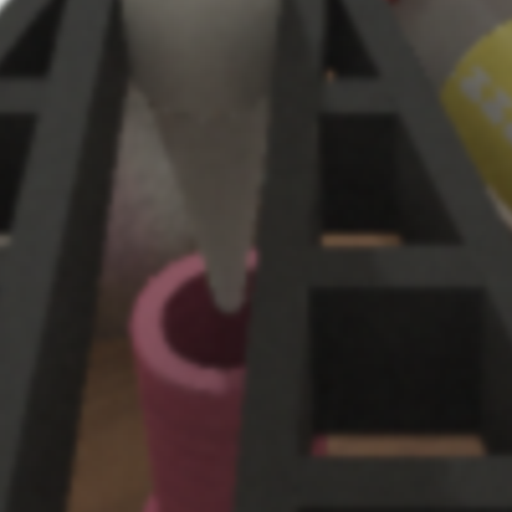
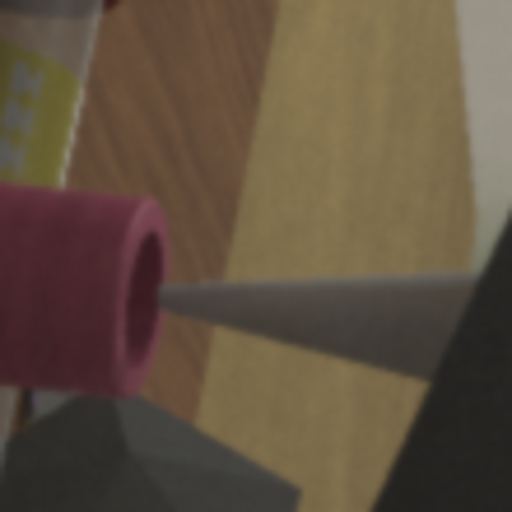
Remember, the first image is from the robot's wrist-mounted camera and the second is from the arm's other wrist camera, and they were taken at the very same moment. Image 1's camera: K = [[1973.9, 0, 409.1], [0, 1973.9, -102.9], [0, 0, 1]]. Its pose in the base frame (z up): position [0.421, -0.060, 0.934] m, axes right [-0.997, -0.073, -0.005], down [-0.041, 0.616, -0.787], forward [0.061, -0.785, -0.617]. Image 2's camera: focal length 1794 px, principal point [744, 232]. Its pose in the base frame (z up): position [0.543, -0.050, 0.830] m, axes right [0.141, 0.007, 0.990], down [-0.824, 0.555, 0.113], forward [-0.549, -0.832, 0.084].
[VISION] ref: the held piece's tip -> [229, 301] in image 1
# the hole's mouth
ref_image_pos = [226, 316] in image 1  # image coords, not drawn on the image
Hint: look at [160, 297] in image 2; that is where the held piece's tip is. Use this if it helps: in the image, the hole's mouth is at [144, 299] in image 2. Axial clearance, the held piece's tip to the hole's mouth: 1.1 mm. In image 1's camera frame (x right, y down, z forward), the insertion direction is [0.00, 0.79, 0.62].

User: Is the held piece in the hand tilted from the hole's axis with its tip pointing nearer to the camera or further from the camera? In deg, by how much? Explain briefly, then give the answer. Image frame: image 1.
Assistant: If it were straight, the held piece would be seen about 41° from end-on
It's seen about 41° from end-on
Its rear end leans 41 - 41 = 0°
Answer: 0°

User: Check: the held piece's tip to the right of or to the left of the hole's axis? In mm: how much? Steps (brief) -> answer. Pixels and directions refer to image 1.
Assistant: Tip at [229, 301], hole at [226, 316]
Gap along the axis ≈ 1.1 mm
Pushed straight in, it lands at [230, 310]
Its miss has a component of 4.4 px to the right
Scale that way ≈ 11.04 px/mm
Offset = 4.4 / 11.04 = 0.4 mm
Answer: Right, 0.4 mm

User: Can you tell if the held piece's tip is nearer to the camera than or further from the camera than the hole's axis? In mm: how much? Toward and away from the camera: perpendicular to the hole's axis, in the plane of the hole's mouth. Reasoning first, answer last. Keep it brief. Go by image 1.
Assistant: Image 1: tip at [229, 301], hole at [226, 316]
Image 2: tip at [160, 297], hole at [144, 299]
Let g be the gap along the axis, d the offset away from image 1's camera, and s the offset to the right in image 1
s ≈ 0.4 mm
In image 1 it looks 1.3 mm out along the axis: 0.65 g + 0.76 d = 1.3
In image 2 it looks 1.3 mm out along the axis: 0.97 g + 0.15 d + 0.18 s = 1.3
Solving: g = 1.2 mm, d = 0.7 mm
Answer: Further, 0.7 mm
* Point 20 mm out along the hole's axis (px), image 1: [211, 162]
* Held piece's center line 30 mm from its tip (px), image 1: [208, 58]
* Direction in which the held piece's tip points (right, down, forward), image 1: [0.00, 0.79, 0.61]
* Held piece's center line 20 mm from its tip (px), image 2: [393, 322]
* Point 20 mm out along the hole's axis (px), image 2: [378, 324]
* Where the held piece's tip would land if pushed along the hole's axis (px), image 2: [147, 295]

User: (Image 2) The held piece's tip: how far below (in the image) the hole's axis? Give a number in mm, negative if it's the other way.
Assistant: -0.3

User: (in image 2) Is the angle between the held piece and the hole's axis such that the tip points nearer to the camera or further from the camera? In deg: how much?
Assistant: 0°
